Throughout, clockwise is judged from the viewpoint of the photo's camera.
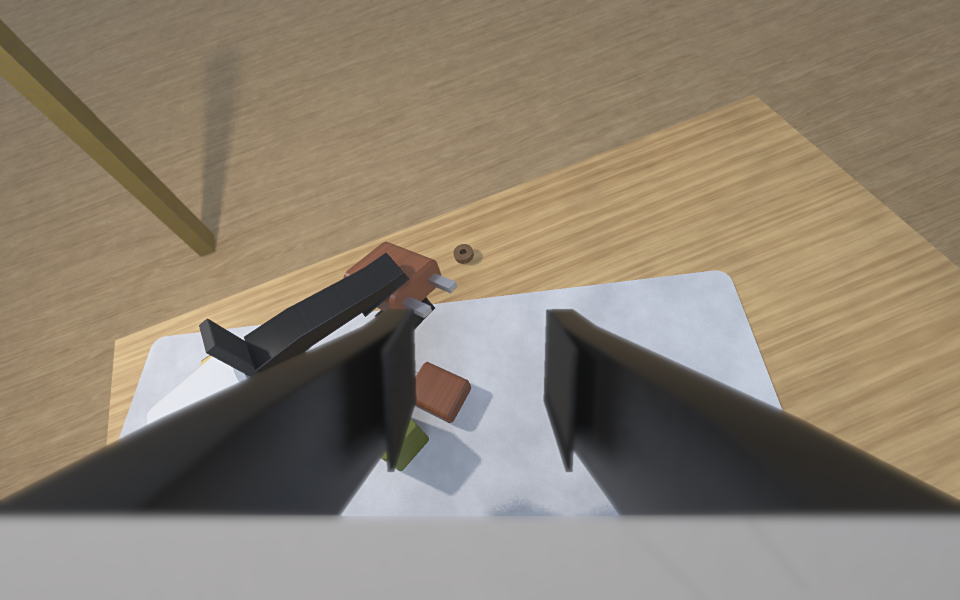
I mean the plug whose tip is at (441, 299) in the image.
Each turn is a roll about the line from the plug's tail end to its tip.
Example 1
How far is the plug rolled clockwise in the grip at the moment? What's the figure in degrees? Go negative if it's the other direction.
+16
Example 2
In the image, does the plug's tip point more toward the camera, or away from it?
toward
